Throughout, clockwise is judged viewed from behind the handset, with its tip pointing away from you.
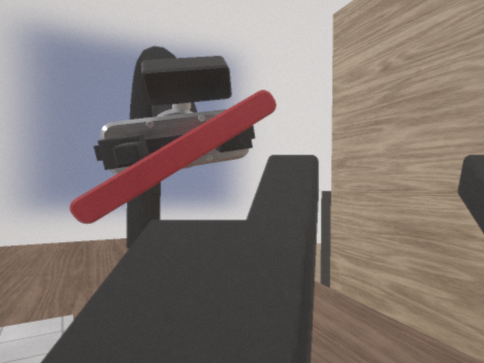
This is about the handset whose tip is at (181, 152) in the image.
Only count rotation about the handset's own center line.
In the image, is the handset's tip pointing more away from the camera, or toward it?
Toward
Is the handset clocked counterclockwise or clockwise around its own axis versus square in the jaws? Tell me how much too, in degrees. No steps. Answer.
Clockwise, 23°
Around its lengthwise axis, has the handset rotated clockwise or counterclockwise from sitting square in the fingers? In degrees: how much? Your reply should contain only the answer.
Clockwise, 23°
